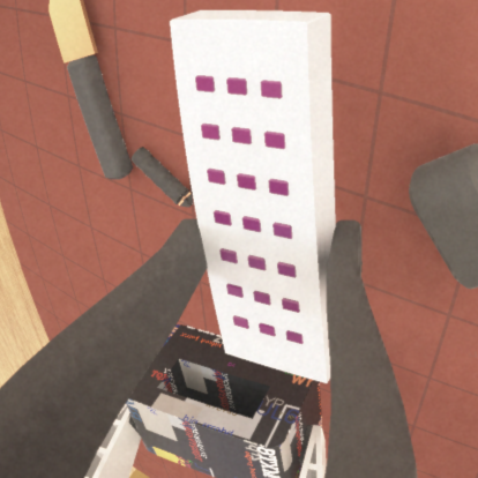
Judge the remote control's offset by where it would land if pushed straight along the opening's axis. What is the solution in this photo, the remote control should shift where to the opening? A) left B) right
A
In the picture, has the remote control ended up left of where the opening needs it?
No
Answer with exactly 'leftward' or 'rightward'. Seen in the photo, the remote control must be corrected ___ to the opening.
leftward
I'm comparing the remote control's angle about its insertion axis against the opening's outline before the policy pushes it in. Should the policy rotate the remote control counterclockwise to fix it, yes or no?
Yes.
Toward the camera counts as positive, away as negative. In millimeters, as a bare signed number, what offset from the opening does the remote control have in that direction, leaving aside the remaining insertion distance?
15.5
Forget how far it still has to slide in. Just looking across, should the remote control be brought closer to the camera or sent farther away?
farther away
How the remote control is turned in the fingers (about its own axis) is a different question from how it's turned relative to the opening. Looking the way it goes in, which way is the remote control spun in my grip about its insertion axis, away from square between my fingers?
Clockwise
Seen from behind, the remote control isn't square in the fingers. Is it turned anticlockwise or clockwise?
clockwise
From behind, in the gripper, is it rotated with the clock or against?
with
